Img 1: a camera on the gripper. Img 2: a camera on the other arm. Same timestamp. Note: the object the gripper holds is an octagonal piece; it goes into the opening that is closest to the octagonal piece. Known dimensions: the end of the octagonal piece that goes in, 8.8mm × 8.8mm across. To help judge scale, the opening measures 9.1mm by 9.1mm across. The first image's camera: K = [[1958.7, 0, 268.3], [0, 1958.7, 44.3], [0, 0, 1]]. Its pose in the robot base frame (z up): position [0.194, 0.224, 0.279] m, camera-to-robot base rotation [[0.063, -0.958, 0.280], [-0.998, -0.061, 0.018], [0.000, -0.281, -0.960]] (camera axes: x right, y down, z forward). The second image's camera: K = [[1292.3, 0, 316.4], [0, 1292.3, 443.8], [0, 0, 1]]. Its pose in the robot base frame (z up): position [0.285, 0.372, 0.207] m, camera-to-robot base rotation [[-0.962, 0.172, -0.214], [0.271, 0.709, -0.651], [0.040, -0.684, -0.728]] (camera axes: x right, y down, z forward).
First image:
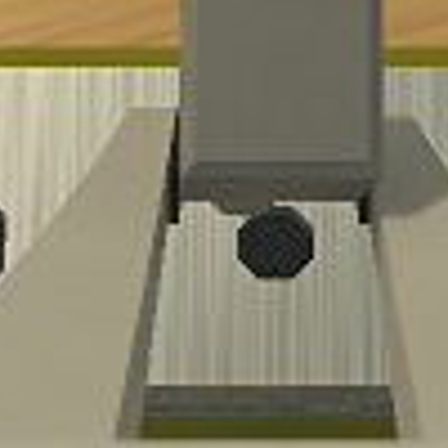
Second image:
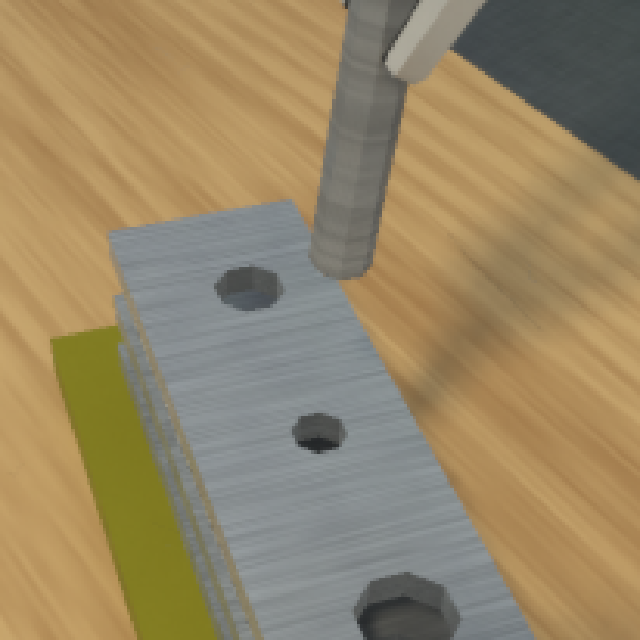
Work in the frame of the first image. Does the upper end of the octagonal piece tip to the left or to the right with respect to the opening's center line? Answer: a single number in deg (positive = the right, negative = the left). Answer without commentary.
+3.0

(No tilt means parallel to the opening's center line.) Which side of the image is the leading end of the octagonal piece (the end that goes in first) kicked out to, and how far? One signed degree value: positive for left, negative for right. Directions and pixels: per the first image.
3.0°

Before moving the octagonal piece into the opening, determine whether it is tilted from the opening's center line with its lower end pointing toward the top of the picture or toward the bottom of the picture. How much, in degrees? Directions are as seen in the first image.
7.2 degrees up

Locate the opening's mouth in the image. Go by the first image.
[275, 243]

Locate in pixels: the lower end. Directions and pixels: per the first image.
[242, 172]

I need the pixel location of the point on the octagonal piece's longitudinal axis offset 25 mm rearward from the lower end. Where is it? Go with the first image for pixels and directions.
[253, 146]

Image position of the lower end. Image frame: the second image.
[339, 264]

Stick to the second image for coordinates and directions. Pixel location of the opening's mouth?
[319, 432]

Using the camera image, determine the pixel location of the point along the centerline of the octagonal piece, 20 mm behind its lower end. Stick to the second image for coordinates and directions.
[361, 143]

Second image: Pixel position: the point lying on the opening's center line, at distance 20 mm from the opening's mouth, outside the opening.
[324, 346]

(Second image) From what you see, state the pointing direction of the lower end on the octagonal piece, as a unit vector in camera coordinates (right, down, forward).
[-0.14, 0.74, 0.66]

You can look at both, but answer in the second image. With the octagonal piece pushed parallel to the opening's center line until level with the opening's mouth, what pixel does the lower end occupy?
[327, 446]

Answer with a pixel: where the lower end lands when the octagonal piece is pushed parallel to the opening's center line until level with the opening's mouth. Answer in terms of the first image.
[246, 244]

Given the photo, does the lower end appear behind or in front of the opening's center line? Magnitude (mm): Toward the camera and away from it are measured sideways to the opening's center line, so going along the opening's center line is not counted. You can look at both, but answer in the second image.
3 mm in front

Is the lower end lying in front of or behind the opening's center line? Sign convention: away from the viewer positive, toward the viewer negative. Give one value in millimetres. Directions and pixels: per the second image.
-3
